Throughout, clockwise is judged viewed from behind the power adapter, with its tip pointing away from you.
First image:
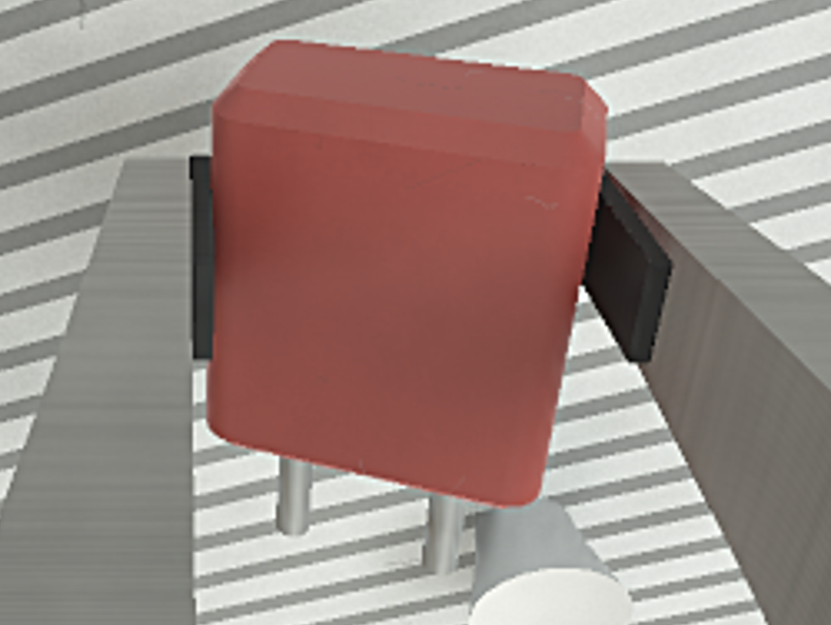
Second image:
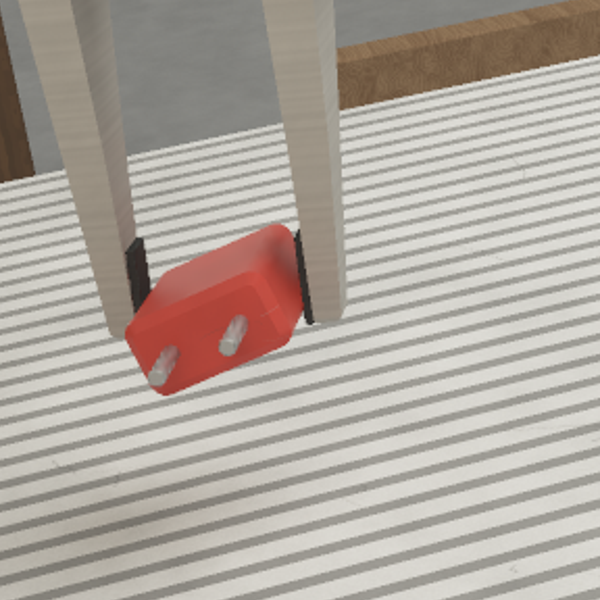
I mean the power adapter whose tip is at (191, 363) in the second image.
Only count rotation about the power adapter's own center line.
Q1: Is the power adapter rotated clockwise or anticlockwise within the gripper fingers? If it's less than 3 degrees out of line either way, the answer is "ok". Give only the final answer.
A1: Clockwise
